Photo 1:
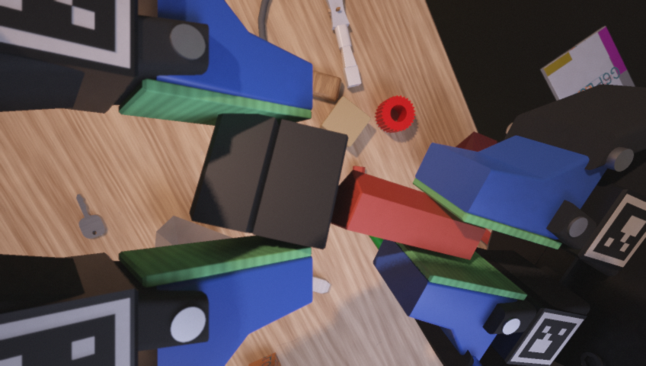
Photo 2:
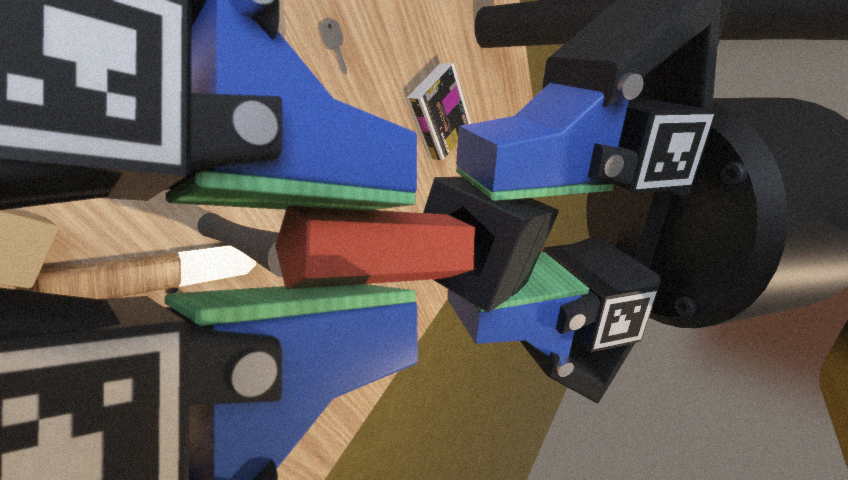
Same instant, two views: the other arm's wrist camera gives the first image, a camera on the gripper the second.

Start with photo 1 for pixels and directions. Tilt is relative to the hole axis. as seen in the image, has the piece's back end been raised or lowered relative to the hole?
it's been lowered.
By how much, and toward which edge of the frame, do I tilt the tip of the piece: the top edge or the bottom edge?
3° toward the bottom edge
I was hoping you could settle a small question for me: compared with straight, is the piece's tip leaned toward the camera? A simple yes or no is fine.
Yes
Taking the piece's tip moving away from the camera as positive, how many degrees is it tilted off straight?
-19°
